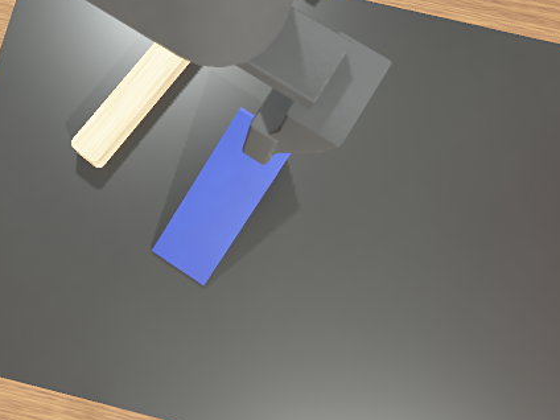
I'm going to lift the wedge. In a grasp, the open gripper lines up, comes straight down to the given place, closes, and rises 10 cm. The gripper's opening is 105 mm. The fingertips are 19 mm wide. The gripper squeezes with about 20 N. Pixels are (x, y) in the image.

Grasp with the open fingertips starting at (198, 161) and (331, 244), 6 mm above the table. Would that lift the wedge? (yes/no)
yes
